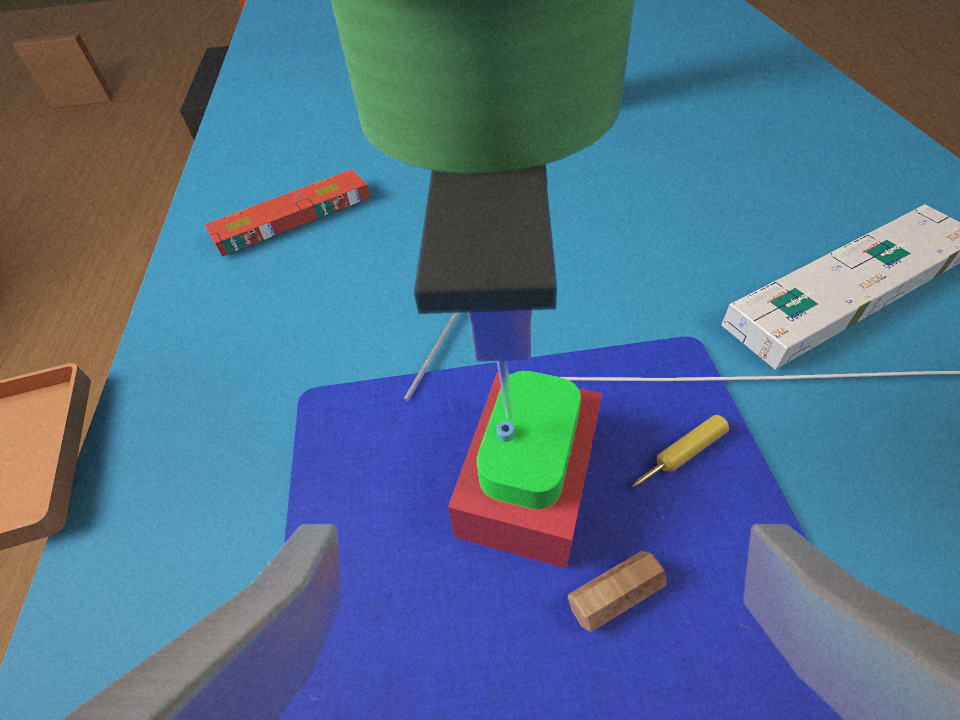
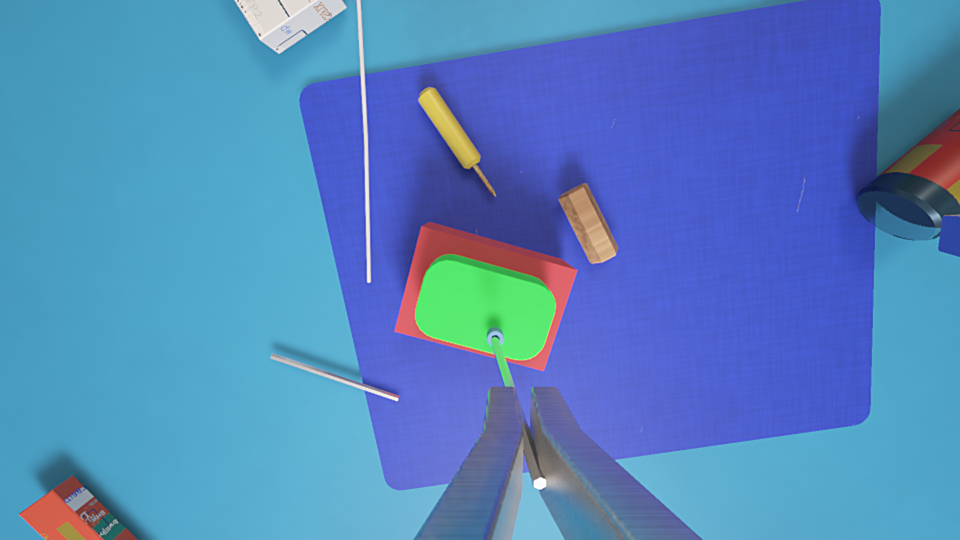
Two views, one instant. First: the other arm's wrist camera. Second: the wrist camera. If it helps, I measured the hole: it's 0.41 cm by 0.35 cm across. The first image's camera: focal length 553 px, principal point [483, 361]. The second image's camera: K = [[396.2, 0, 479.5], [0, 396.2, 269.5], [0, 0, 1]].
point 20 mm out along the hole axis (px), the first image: [504, 401]
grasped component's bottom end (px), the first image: [510, 416]
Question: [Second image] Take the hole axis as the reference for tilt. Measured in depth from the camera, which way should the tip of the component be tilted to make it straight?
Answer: Away from the camera
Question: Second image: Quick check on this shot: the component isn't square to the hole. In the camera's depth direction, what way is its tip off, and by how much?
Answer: Toward the camera, 4.5°
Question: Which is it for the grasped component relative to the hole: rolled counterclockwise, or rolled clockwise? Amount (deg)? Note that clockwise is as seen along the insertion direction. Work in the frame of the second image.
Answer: Can't tell exactly from this view: somewhere between 4.0° counterclockwise and 33.0° counterclockwise. I'd look again from closer, or from another side.
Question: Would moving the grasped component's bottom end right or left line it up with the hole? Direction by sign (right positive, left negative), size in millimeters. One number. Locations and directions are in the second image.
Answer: 1
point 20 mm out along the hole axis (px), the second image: [497, 356]
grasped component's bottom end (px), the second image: [494, 340]
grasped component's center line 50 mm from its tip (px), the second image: [515, 407]
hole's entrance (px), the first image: [505, 427]
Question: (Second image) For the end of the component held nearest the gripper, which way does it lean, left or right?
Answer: right
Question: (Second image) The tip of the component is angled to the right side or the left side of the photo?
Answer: It is angled to the left side.
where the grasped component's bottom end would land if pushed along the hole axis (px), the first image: [510, 426]
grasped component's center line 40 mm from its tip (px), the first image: [502, 365]
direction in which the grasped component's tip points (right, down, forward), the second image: [-0.10, -0.25, 0.96]
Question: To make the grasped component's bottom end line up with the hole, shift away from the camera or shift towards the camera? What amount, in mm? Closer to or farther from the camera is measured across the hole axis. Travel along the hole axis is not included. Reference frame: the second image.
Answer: away, 2 mm
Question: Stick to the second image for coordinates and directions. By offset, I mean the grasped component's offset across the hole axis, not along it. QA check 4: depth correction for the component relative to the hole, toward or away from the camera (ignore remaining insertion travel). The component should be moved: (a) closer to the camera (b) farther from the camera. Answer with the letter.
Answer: b
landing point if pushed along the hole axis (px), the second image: [493, 334]
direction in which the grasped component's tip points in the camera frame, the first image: [0.12, 0.56, 0.82]
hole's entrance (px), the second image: [495, 339]
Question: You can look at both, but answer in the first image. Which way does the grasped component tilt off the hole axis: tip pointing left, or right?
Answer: right
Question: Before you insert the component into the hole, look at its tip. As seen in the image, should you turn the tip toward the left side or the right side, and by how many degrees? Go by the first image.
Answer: The left side, 3.9 degrees
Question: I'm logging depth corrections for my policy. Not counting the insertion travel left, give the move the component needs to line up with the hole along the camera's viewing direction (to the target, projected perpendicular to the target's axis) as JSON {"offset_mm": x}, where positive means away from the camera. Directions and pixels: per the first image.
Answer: {"offset_mm": -1}
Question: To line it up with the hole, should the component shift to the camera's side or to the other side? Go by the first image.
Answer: the camera's side
